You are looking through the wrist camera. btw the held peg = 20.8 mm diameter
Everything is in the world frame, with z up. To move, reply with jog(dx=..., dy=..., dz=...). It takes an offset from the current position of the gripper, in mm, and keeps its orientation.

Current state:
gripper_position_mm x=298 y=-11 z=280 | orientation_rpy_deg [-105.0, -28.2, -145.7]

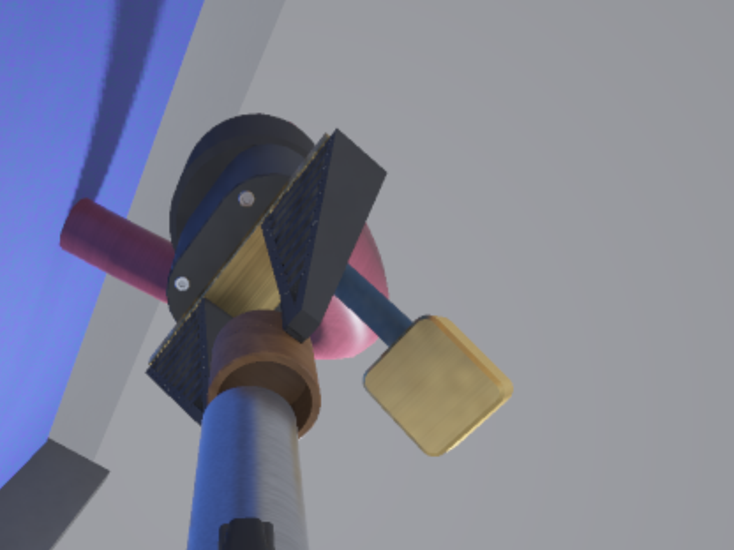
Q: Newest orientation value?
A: [-105.0, -28.2, -145.7]
